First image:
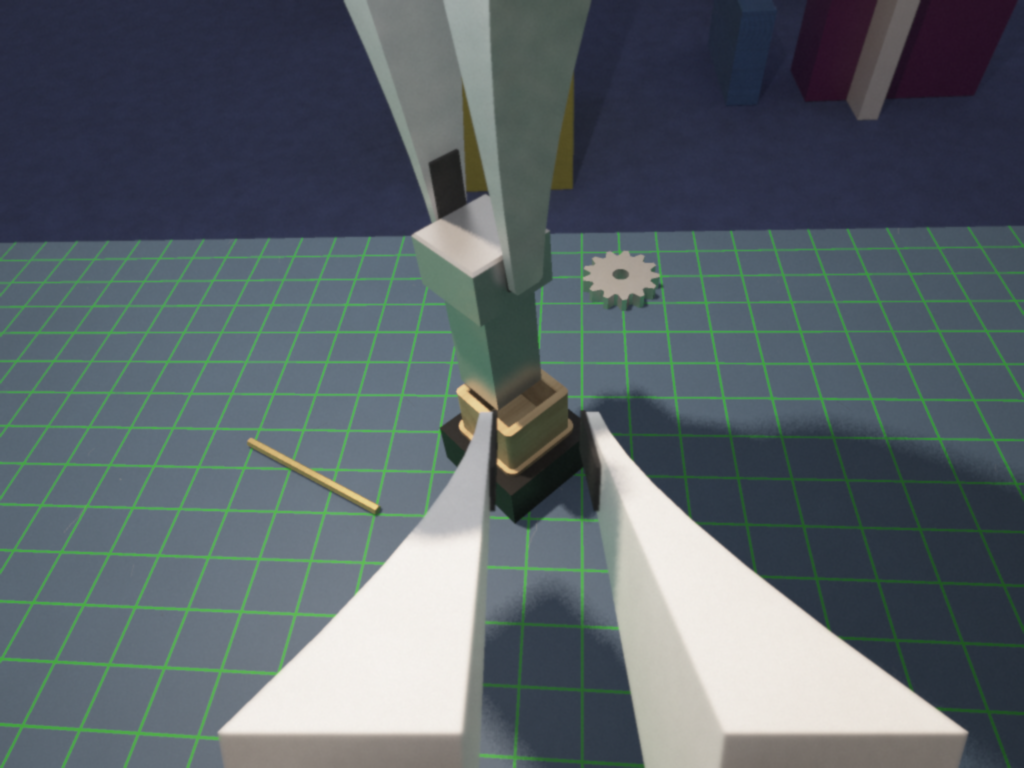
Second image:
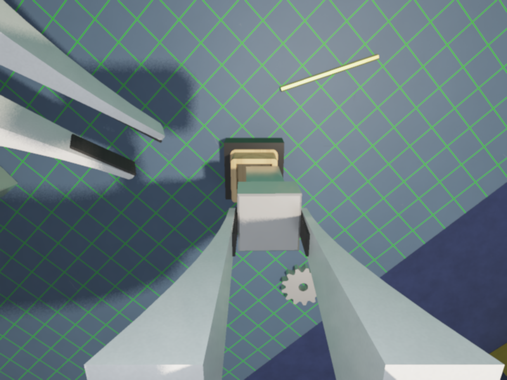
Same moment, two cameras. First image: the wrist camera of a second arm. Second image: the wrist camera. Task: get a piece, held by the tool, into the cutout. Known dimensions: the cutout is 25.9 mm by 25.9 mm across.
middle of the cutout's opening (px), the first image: [511, 390]
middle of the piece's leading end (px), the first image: [501, 379]
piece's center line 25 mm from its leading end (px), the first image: [494, 335]
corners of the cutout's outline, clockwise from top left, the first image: [467, 390], [514, 358], [556, 391], [508, 426]
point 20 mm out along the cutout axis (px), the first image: [508, 357]
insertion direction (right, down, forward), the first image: [0.07, 0.66, 0.75]
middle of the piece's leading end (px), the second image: [262, 181]
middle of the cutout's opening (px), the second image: [254, 181]
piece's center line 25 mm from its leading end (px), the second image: [264, 193]
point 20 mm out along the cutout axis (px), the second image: [254, 189]
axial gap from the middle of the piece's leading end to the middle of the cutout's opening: 2.6 mm
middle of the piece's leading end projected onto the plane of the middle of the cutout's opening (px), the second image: [262, 180]
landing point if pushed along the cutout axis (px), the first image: [501, 383]
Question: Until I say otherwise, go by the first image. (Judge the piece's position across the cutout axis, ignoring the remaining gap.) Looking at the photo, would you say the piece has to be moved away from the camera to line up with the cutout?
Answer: No
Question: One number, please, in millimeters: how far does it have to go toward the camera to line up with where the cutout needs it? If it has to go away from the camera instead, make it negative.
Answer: +4.5 mm
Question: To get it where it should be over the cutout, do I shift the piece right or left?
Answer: right
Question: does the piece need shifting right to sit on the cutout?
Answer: yes
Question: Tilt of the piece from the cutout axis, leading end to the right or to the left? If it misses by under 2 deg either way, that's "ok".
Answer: ok
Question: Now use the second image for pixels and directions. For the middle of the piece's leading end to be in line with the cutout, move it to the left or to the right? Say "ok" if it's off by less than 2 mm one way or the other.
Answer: left
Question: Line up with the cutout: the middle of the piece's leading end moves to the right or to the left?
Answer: left
